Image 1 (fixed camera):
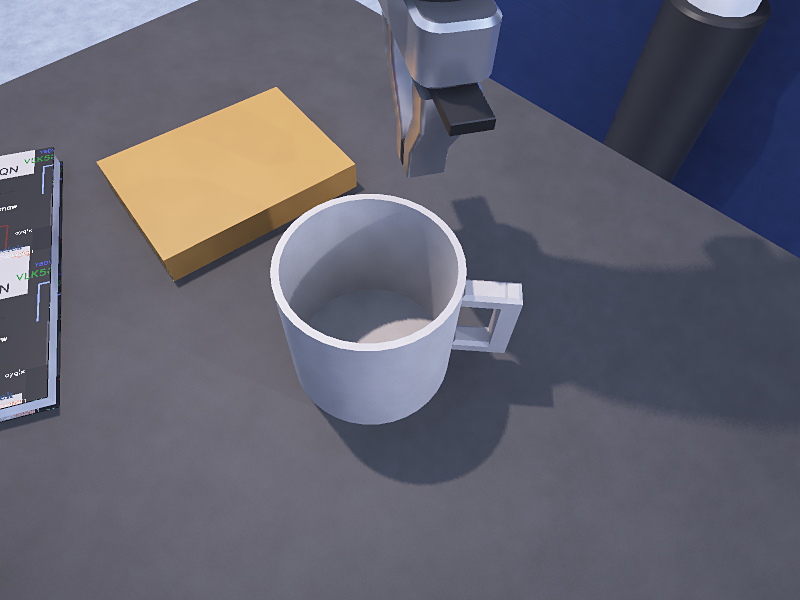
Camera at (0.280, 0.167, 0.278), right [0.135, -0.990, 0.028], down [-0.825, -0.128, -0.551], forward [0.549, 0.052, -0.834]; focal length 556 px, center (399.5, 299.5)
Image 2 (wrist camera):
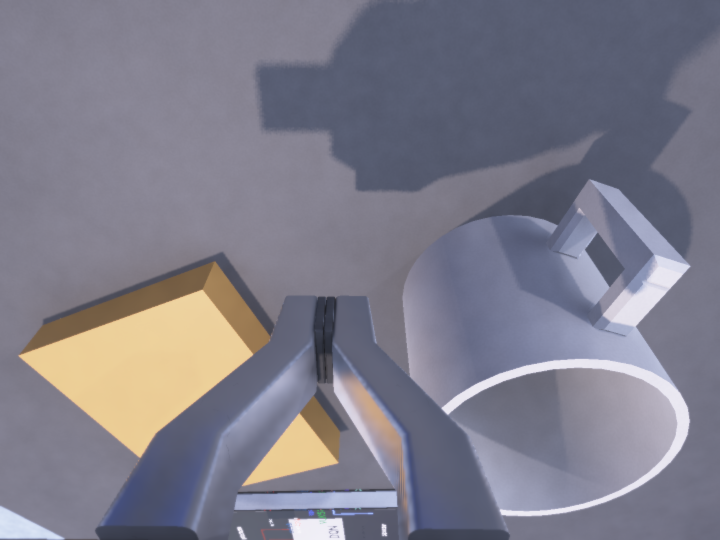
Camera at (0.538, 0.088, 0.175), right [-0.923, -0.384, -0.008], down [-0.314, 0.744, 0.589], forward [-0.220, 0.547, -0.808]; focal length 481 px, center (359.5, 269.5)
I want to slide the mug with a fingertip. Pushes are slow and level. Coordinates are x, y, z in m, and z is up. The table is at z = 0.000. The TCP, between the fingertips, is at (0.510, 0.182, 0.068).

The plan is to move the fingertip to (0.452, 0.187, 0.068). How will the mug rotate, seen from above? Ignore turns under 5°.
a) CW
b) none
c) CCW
b

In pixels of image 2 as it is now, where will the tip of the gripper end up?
(487, 385)

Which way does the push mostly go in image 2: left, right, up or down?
right

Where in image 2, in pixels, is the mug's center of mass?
(519, 337)

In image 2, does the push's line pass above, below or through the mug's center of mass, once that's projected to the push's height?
Through it
